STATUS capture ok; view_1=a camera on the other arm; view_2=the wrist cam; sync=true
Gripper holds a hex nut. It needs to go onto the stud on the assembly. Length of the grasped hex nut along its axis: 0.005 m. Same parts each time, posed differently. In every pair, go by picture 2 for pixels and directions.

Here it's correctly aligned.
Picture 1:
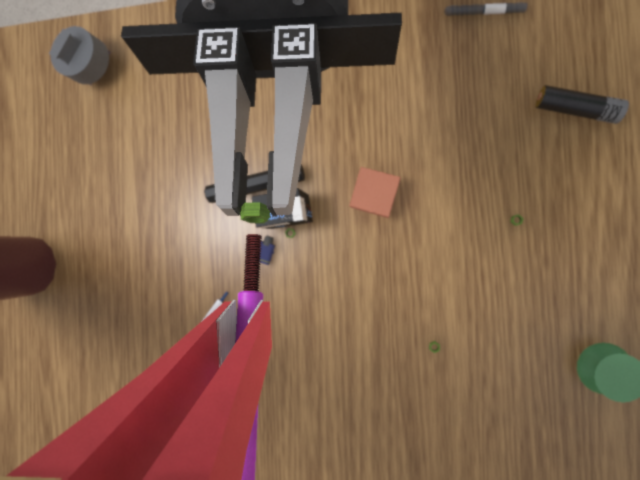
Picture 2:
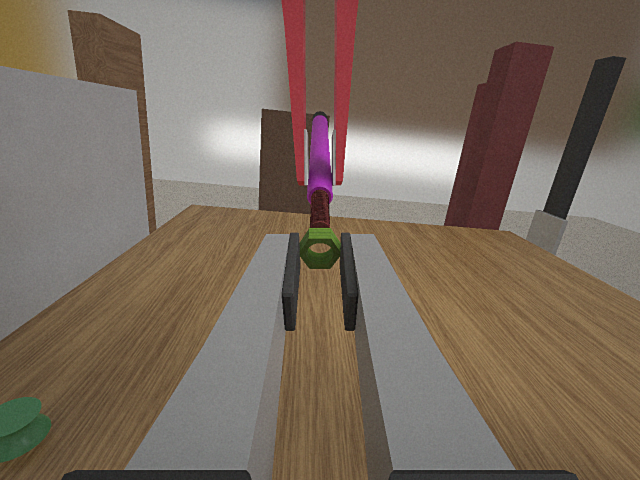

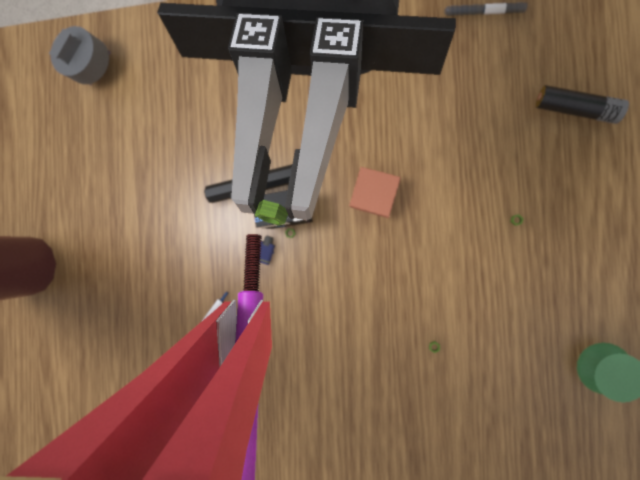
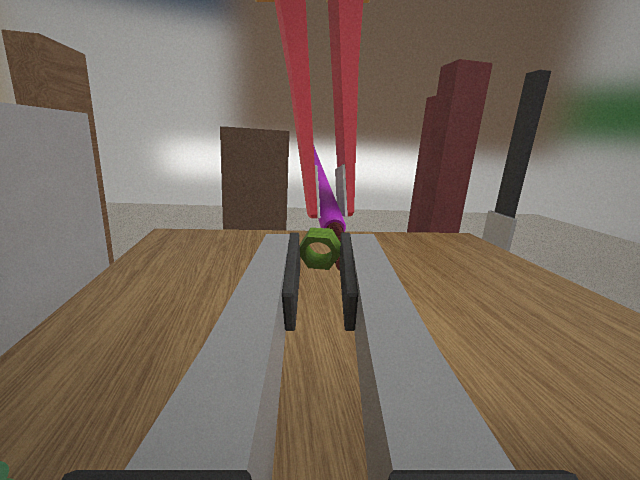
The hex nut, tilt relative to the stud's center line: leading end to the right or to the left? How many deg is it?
15 deg right
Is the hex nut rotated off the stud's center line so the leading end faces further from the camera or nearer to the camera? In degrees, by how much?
5 deg further
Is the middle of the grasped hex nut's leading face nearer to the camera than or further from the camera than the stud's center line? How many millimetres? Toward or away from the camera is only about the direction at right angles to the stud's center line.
11 mm nearer
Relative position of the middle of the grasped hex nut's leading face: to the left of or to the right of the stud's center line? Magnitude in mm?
5 mm left
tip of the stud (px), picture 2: [345, 264]

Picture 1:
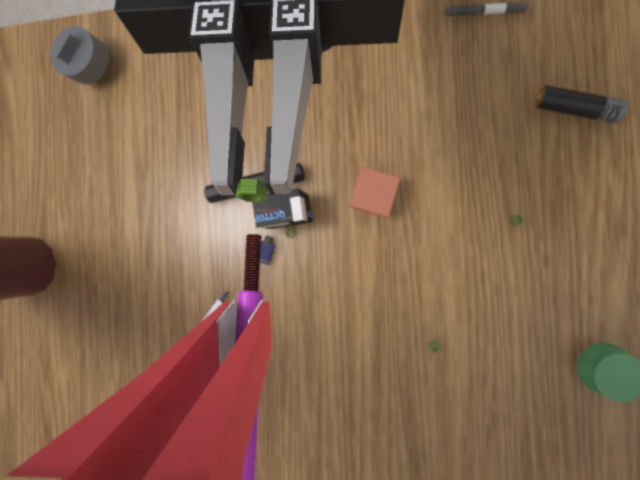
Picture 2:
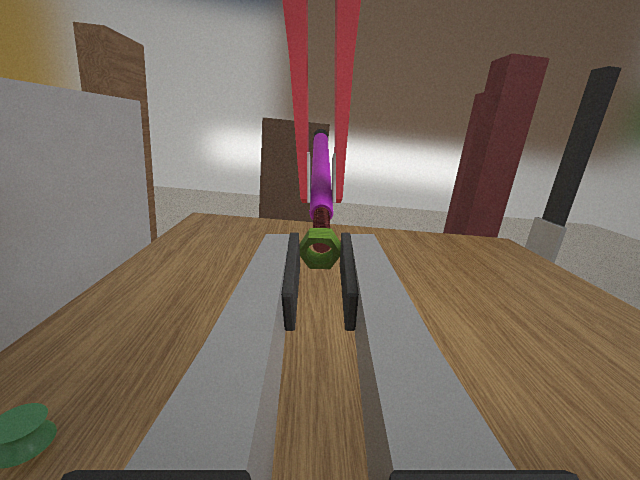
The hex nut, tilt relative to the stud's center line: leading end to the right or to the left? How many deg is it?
3 deg right
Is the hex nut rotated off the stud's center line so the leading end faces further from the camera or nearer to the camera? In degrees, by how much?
0 deg
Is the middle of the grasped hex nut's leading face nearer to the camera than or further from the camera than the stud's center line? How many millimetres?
9 mm nearer
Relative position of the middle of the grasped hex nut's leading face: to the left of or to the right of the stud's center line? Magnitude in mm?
0 mm
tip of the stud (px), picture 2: [321, 245]

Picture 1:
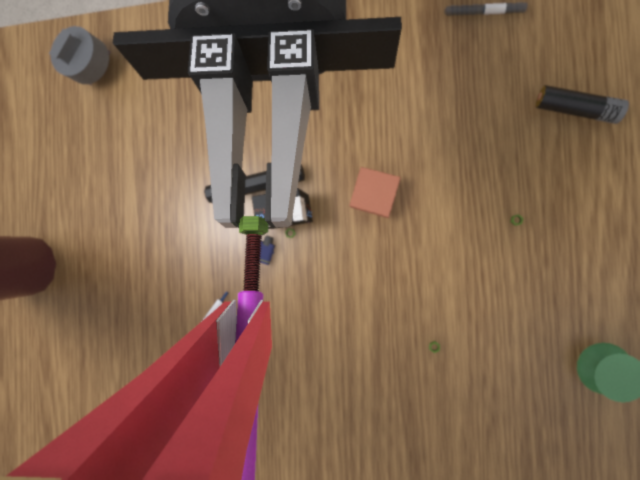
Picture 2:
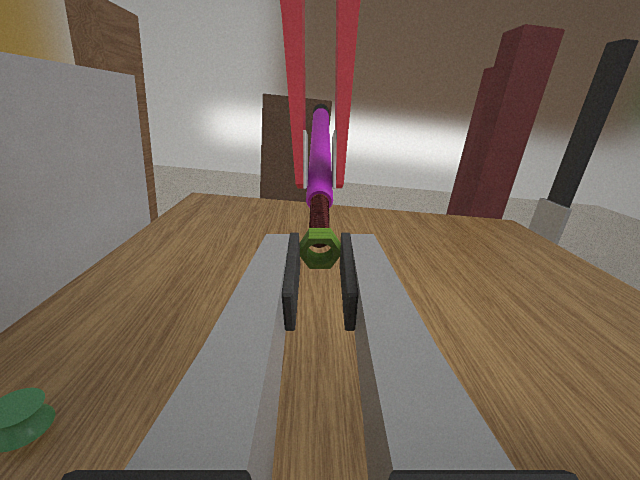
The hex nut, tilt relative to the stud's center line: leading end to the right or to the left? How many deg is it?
0 deg
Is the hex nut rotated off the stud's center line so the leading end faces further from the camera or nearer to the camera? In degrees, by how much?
2 deg further
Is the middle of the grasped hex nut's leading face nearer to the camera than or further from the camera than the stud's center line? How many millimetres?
0 mm
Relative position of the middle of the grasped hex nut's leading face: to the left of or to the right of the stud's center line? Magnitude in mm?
0 mm
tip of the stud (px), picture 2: [319, 239]

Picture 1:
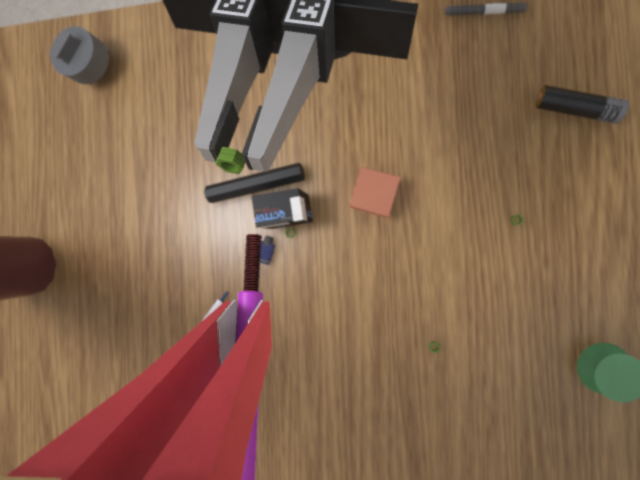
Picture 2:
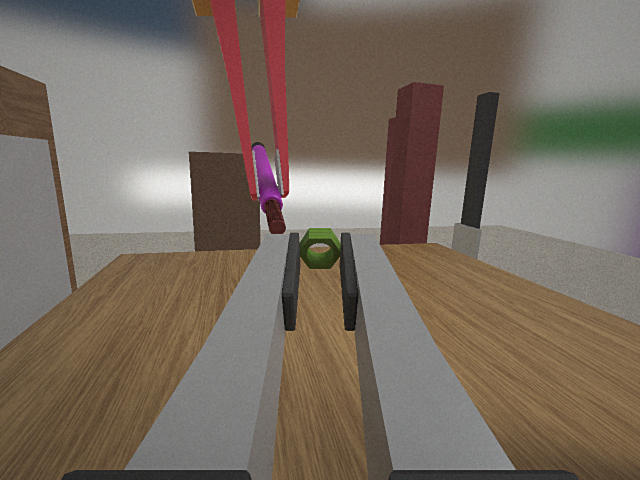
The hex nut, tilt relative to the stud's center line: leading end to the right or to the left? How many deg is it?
14 deg right
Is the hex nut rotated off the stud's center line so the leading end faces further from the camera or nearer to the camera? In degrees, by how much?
3 deg nearer
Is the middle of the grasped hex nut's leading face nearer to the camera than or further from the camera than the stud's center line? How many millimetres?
4 mm nearer
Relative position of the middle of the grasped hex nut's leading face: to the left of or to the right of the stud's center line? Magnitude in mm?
11 mm right
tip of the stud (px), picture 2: [277, 228]
